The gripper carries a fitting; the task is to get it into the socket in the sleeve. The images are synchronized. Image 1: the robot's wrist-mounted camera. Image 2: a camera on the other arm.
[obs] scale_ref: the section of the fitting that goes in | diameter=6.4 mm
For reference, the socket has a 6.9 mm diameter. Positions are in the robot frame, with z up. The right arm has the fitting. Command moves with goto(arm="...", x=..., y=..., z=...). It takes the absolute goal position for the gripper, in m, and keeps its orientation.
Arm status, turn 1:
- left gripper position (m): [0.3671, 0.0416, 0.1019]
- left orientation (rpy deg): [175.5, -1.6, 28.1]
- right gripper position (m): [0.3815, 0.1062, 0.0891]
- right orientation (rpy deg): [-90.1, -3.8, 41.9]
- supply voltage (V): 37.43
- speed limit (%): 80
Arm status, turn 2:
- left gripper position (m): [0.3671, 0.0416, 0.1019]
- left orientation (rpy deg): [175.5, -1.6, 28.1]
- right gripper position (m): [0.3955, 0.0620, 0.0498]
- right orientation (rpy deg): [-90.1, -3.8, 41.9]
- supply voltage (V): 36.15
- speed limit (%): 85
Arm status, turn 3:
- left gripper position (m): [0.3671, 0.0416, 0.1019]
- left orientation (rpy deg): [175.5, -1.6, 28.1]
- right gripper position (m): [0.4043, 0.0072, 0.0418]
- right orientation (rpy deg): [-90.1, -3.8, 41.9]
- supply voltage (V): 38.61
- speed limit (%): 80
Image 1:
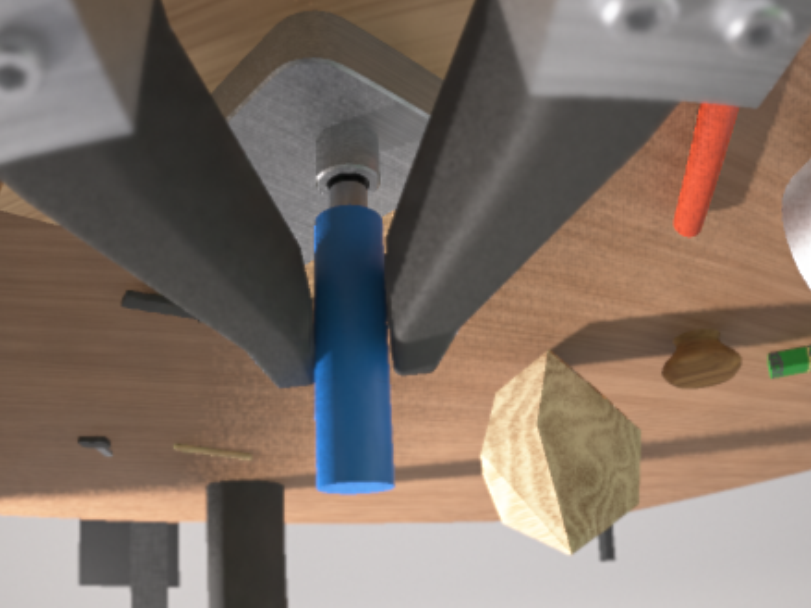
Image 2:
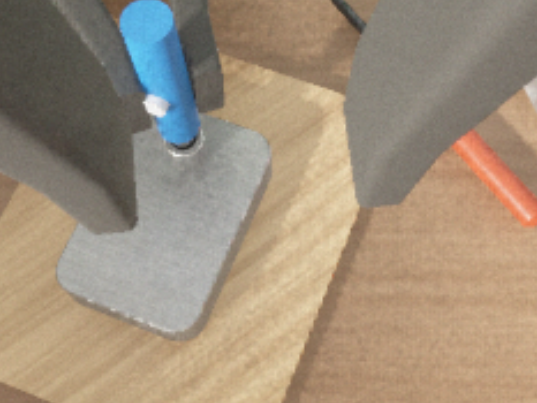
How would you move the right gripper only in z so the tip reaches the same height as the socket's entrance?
goto(arm="right", x=0.4043, y=0.0072, z=0.0406)
